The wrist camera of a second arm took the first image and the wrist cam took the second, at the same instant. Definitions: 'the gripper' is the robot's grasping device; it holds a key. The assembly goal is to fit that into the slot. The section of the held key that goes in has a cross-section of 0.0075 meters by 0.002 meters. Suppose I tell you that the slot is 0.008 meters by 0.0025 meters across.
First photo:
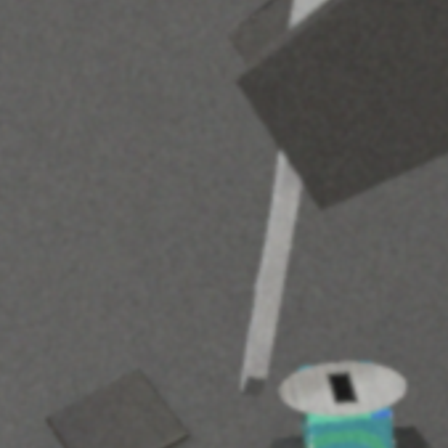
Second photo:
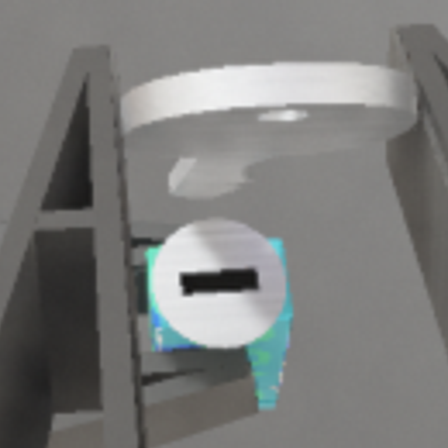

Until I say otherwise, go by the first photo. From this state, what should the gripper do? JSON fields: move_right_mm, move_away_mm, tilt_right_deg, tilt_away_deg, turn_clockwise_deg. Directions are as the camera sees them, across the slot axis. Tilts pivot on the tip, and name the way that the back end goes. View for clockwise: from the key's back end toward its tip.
{"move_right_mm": 9.9, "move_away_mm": 1.2, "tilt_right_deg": -14, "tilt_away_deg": -6, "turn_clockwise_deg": -1}

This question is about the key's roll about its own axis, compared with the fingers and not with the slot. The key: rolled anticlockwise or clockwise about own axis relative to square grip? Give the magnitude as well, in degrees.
clockwise, 0.7 degrees
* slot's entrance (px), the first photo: (342, 387)
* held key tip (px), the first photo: (250, 392)
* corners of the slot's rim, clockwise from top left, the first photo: (326, 374), (348, 371), (359, 402), (335, 404)
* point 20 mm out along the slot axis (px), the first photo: (332, 210)
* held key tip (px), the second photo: (202, 188)
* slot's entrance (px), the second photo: (219, 281)
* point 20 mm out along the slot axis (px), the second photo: (224, 207)
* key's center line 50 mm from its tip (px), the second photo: (288, 87)
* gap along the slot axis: 0.8 mm
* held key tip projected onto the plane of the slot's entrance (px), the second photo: (202, 191)
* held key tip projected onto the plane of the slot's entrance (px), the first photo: (250, 398)
